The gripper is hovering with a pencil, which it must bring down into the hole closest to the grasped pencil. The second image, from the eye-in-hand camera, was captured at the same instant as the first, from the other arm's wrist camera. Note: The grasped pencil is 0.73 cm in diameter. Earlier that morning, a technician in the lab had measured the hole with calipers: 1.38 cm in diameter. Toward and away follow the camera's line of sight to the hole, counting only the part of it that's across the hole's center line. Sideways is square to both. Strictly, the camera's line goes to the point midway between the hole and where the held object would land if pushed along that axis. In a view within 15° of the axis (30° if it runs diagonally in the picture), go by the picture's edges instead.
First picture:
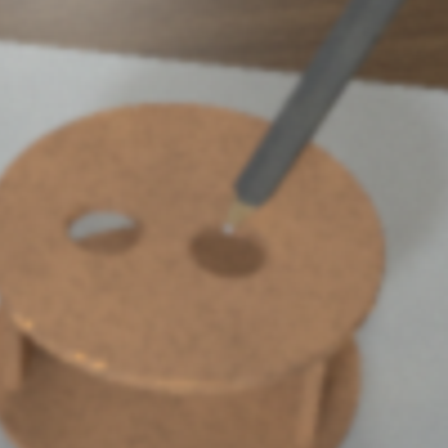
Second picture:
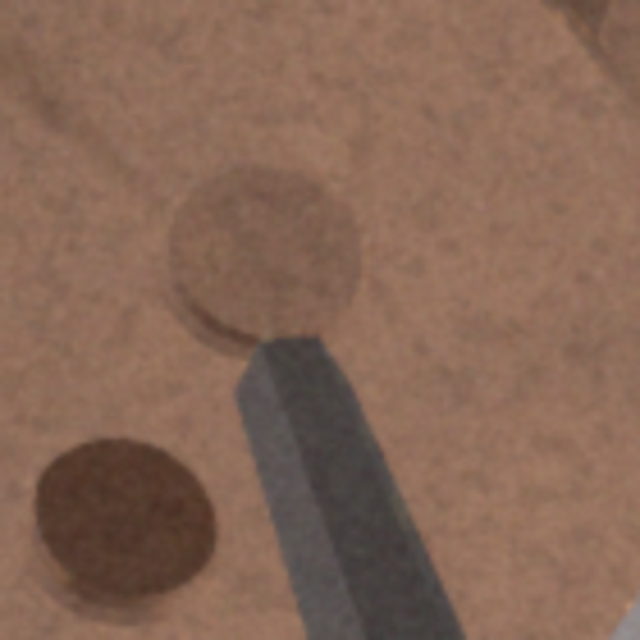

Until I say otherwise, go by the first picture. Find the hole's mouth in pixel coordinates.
(230, 249)
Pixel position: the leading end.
(225, 232)
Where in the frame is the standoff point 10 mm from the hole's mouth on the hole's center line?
(234, 210)
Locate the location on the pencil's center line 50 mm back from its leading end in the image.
(328, 75)
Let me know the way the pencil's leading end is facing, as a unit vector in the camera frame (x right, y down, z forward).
[-0.27, 0.55, 0.79]
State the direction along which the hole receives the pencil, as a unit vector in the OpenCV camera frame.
[-0.03, 0.76, 0.65]
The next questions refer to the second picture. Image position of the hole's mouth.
(261, 263)
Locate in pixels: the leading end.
(271, 333)
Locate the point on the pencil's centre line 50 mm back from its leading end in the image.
(358, 563)
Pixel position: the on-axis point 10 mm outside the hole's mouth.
(230, 321)
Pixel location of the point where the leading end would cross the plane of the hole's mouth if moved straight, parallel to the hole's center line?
(291, 293)
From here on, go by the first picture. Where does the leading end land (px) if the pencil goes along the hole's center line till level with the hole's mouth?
(222, 258)
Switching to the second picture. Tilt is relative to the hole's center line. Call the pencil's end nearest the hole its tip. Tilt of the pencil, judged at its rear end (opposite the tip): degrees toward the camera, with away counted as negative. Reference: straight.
17°
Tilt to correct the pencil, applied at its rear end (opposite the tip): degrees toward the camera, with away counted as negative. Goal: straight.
-17°
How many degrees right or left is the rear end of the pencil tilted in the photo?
10° right.
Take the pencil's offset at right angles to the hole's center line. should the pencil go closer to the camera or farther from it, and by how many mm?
closer to the camera, 1.1 mm
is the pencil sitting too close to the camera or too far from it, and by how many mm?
too far from the camera, 1.1 mm
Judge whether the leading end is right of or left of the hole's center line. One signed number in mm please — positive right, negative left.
+2.8
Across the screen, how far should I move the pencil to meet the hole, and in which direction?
2.8 mm to the left
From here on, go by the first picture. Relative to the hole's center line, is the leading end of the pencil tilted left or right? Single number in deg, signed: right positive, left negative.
-16
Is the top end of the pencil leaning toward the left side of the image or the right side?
Right side
